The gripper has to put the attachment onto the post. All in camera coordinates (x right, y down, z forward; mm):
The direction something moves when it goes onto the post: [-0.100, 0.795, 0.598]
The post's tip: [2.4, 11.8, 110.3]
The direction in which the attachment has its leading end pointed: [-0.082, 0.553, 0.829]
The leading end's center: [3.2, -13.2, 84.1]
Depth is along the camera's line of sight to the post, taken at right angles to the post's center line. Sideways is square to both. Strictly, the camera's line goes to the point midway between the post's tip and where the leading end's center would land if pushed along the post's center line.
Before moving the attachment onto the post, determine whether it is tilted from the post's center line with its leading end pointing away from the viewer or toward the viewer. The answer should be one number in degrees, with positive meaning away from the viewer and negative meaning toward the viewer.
19
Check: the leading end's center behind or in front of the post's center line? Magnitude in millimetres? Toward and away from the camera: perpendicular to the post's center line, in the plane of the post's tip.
6 mm in front
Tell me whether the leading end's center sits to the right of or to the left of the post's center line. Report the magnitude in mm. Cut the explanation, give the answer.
2 mm left
